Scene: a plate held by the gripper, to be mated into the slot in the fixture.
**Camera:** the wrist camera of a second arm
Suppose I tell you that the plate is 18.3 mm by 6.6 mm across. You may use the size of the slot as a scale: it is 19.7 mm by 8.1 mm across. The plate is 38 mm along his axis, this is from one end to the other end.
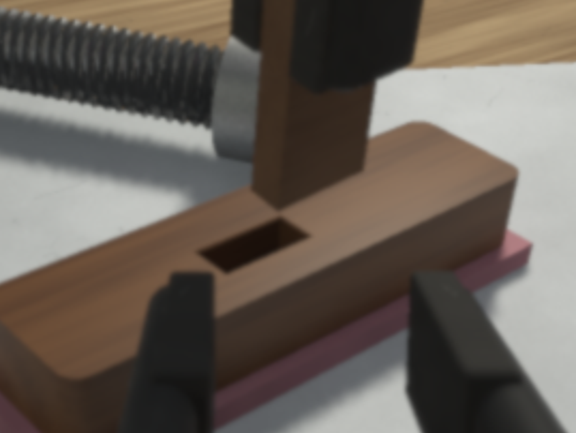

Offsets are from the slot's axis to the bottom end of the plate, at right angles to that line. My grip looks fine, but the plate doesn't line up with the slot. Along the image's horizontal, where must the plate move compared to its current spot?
To the left of it.
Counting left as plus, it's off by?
-8.1 mm
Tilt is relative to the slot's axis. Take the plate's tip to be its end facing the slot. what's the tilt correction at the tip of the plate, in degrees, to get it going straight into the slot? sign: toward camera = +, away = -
+7°
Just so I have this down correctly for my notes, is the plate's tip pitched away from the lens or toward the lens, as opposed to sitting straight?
Away
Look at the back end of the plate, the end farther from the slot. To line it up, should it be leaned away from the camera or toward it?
Away
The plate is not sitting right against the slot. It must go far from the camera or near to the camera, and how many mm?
Far from the camera, by 10.3 mm.
